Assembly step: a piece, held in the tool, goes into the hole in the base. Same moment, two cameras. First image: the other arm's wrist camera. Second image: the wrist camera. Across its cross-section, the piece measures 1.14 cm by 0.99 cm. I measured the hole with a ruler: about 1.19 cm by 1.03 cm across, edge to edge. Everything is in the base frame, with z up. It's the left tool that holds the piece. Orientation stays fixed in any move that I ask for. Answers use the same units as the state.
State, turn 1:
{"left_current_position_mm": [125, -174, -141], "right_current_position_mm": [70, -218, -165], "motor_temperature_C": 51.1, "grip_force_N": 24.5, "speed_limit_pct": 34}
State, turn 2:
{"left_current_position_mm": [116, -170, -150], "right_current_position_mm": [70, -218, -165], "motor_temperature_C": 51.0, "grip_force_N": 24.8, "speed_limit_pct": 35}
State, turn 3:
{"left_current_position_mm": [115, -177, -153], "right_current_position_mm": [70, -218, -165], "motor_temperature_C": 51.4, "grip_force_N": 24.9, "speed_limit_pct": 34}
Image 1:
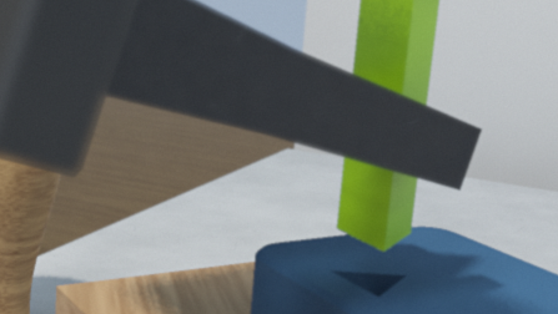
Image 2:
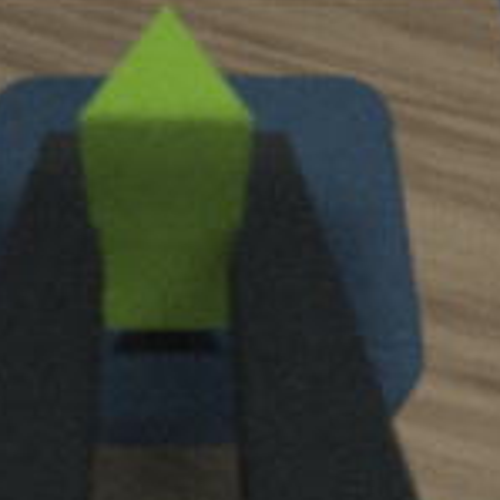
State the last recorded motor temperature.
51.4 C
